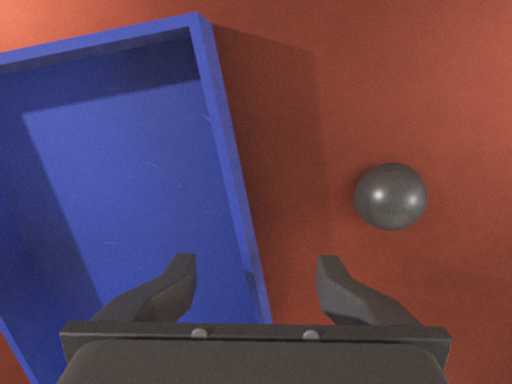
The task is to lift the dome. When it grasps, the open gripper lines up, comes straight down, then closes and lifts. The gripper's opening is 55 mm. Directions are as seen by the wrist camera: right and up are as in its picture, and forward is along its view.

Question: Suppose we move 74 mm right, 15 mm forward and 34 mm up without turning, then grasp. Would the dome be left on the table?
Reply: Yes.

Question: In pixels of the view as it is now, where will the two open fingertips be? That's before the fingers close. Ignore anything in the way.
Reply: (348, 195) and (457, 197)

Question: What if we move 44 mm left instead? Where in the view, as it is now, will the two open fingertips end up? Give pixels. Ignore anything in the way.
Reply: (101, 270) and (220, 271)

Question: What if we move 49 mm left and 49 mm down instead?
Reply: (89, 377) and (209, 379)
